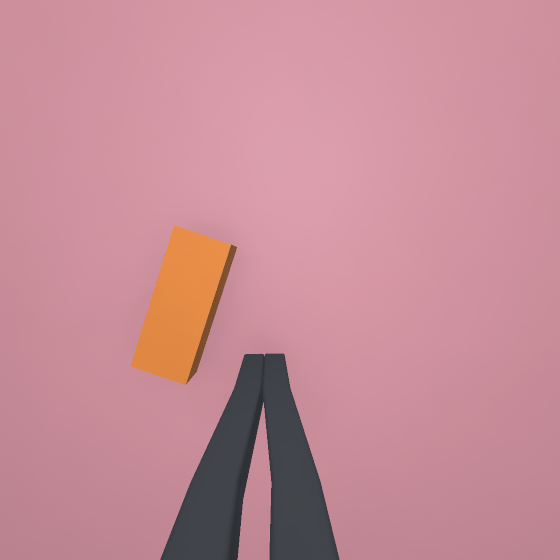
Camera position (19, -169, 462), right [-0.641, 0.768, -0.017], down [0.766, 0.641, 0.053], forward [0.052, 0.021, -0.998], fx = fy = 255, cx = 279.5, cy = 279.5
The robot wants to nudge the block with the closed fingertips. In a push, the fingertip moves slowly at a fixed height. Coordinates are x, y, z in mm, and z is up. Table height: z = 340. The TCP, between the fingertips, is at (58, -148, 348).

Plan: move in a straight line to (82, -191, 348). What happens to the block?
It slides, and turns clockwise by about 40° (seen from above).
